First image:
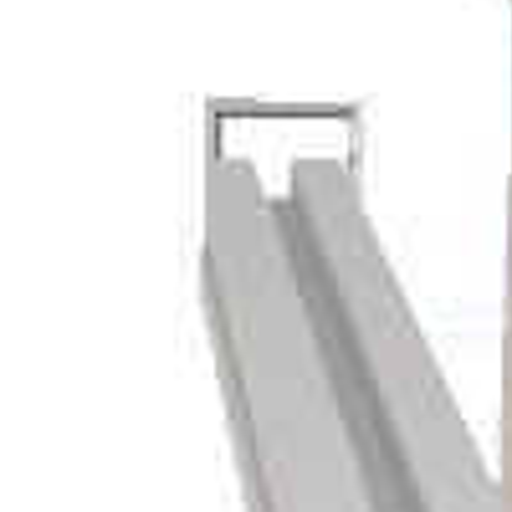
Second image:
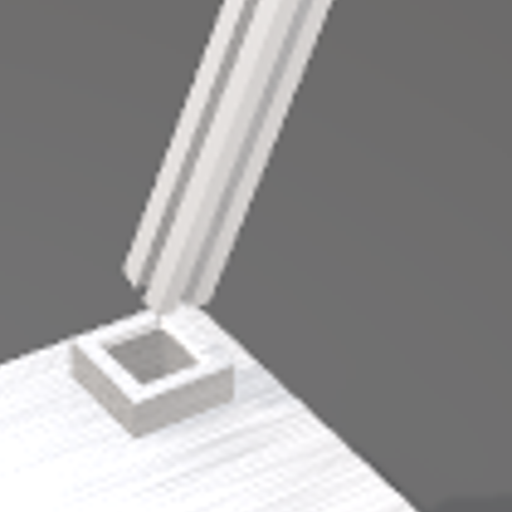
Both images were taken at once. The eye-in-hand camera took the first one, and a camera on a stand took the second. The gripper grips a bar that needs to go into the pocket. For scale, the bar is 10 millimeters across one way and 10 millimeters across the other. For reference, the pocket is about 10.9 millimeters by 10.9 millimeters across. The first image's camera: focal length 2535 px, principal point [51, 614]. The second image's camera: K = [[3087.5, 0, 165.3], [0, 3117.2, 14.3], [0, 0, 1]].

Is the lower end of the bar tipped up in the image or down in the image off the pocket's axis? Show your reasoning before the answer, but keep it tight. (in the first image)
Lower end at [269, 227]
50 mm back along its center line: [346, 462]
If it were straight, that would be at [252, 223]
The difference has a component of 240.2 px down in the image
At about 18.54 px/mm, that's 240.2 / 18.54 = 13.0 mm
Its top leans asin(13.0 / 50) = 15° that way, so its lower end points up in the image
=> up
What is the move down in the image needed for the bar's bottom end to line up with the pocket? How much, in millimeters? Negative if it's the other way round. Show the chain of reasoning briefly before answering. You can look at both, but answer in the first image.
Lower end at [269, 227], pocket at [282, 179]
Gap along the axis ≈ 15.2 mm
Pushed straight in, it lands at [272, 228]
Its miss has a component of 48.5 px down in the image
Scale that way ≈ 12.87 px/mm
Offset = 48.5 / 12.87 = 3.8 mm
=> -3.8
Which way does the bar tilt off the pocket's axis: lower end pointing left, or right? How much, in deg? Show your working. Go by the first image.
Lower end at [269, 227]
50 mm back along its center line: [346, 462]
If it were straight, that would be at [252, 223]
The difference has a component of 97.8 px right
At about 18.54 px/mm, that's 97.8 / 18.54 = 5.3 mm
Its top leans asin(5.3 / 50) = 6° that way, so its lower end points left
=> 6 degrees left
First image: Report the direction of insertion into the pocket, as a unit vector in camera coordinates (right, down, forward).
[0.10, -0.15, 0.98]
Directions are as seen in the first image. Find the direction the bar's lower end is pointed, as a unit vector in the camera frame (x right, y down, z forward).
[-0.01, -0.40, 0.92]
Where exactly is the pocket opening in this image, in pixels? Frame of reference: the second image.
[152, 351]
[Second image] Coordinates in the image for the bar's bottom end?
[165, 286]
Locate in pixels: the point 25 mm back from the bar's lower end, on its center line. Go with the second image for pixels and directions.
[210, 172]
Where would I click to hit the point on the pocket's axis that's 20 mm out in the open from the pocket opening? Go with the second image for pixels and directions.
[157, 247]
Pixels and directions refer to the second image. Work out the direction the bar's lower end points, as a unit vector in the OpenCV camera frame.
[-0.27, 0.73, 0.63]
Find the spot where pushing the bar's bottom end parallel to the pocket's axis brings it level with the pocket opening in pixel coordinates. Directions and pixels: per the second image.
[162, 365]
